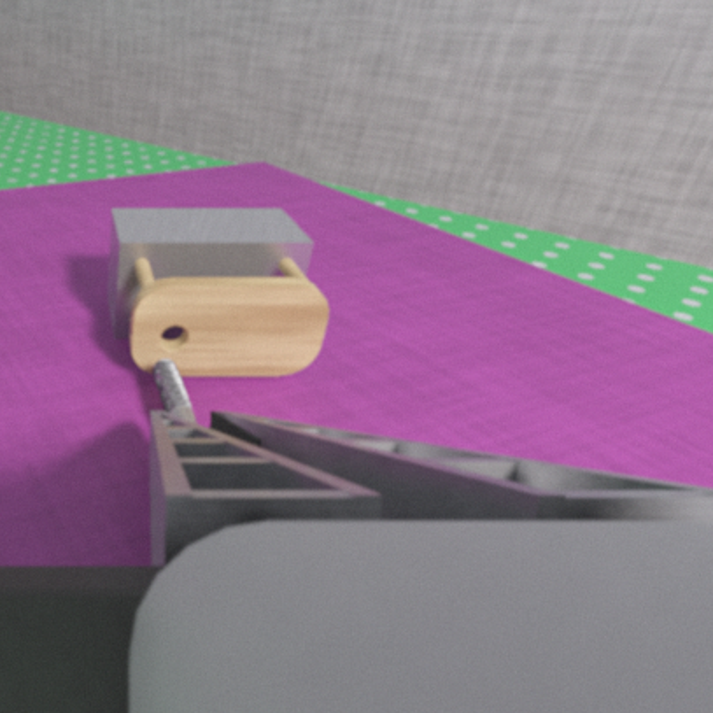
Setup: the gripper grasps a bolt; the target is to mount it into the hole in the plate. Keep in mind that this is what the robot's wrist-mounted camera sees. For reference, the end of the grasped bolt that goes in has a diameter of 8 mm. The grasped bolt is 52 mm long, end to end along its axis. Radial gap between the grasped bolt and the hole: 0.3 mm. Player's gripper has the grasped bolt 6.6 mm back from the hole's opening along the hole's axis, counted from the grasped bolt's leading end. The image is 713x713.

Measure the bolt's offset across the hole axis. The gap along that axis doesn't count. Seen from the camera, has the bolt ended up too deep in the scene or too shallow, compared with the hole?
Too deep

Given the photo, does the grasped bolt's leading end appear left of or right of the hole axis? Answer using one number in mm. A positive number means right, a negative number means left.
-5.8

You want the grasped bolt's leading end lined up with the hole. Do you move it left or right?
Right

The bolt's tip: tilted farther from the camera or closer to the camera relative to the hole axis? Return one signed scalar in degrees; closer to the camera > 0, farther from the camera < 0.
+2
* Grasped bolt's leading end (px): (163, 368)
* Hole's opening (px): (174, 338)
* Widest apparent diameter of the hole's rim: 27 px
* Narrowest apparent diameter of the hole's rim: 23 px
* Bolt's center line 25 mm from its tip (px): (179, 414)
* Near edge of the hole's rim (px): (170, 327)
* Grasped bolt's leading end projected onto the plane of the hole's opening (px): (161, 357)
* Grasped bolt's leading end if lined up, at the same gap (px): (177, 348)
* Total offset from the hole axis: 8.1 mm
